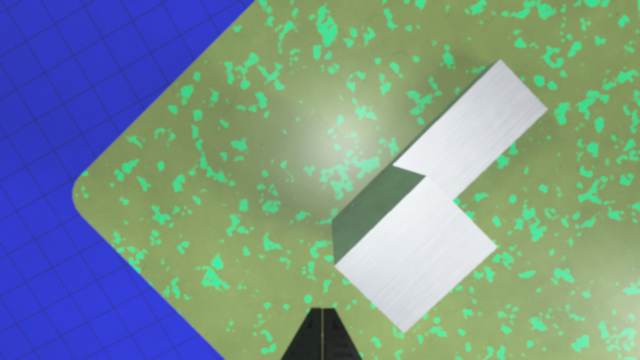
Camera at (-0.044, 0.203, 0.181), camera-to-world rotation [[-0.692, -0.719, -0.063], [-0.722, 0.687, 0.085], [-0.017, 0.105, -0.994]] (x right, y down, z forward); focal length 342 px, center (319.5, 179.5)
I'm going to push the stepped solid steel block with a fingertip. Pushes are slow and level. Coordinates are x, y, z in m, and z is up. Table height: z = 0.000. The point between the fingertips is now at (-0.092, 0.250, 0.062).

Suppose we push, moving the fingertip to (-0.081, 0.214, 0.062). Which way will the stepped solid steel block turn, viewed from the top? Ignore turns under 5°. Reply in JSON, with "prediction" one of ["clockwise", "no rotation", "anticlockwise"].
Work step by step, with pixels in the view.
The push goes from (322, 329) to (374, 241).
In the view, it goes mostly up.
The center of mass is at (411, 208). Projected to the push's height, it's at (435, 226).
The push's line passes left of the center of mass.
Pushing up, left of the center of mass, turns it clockwise.
Answer: {"prediction": "clockwise"}

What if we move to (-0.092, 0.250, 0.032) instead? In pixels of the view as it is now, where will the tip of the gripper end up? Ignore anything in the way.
(324, 292)

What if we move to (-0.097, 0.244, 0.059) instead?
(343, 323)

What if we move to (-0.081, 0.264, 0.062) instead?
(276, 333)
